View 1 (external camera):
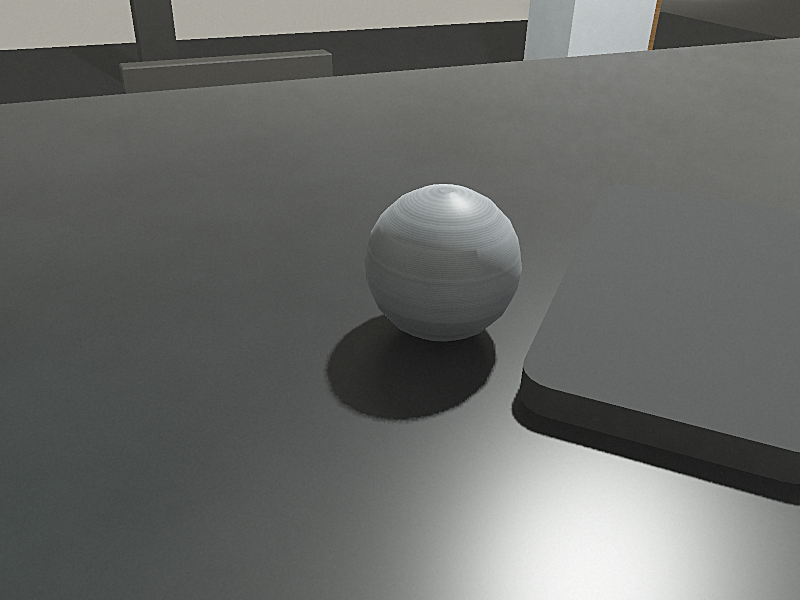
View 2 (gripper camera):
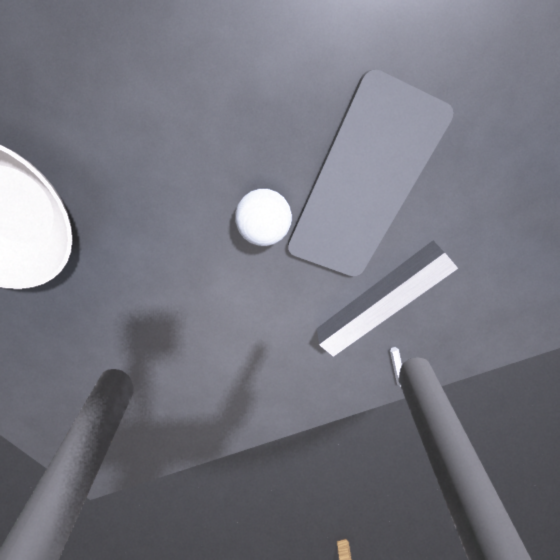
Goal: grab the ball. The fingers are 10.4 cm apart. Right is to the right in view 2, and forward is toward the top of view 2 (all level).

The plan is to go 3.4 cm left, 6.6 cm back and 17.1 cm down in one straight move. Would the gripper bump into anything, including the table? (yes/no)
no
